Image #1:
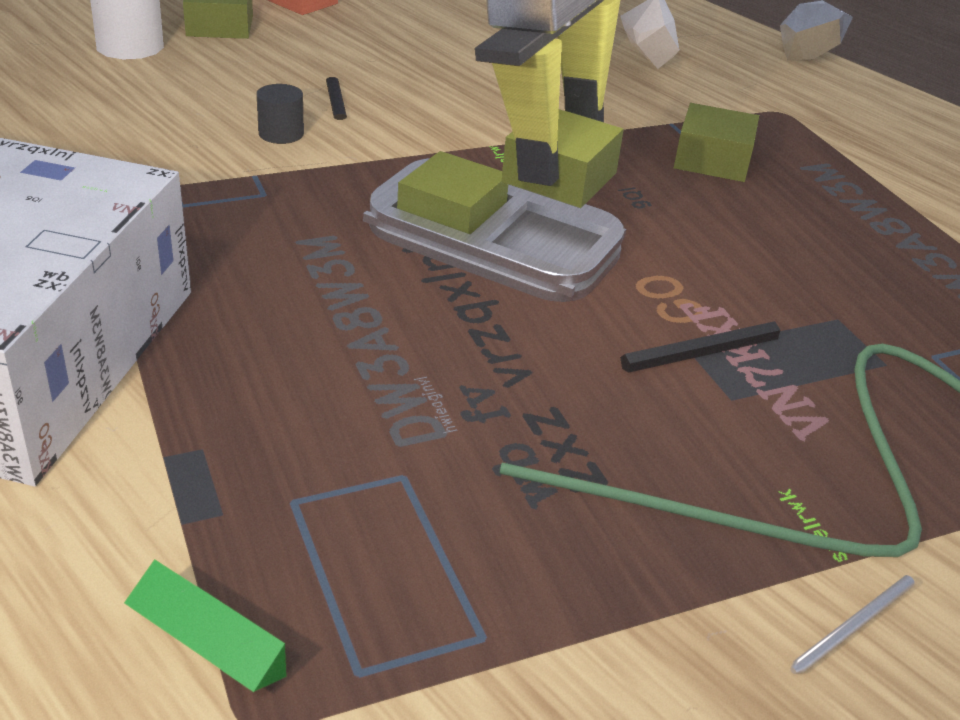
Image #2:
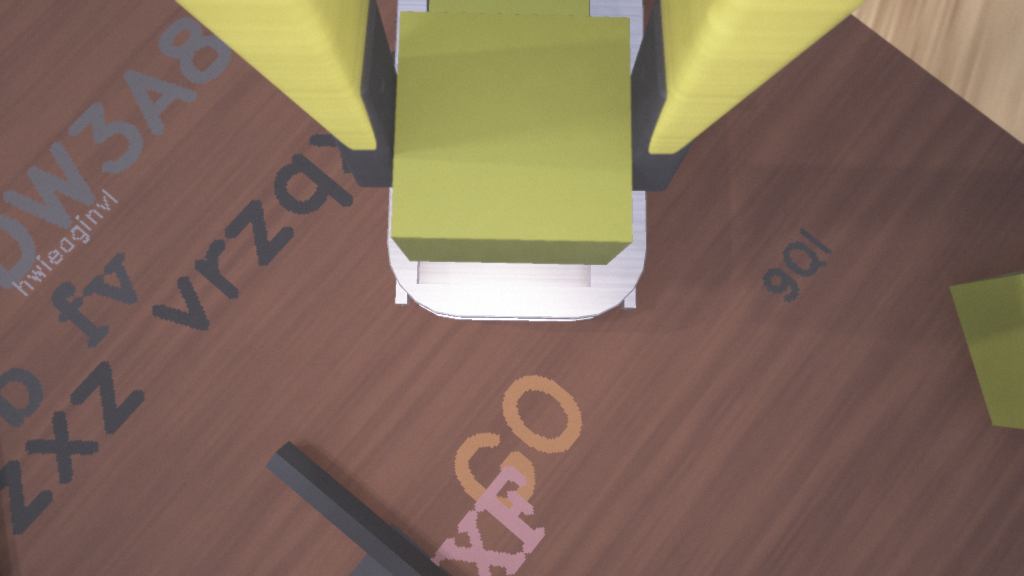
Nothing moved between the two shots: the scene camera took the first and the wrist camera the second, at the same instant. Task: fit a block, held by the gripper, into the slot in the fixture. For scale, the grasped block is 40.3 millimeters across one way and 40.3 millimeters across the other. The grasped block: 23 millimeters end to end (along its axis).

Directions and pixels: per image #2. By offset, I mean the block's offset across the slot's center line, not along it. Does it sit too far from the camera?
No.
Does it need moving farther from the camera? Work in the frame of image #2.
Yes.
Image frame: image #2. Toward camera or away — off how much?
2 mm toward the camera.
